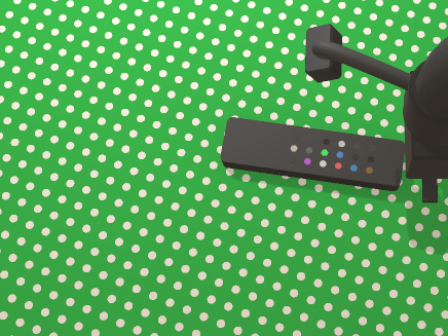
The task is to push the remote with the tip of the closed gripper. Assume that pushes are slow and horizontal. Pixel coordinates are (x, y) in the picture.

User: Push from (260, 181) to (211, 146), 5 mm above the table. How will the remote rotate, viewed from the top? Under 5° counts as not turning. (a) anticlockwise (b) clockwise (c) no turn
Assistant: b
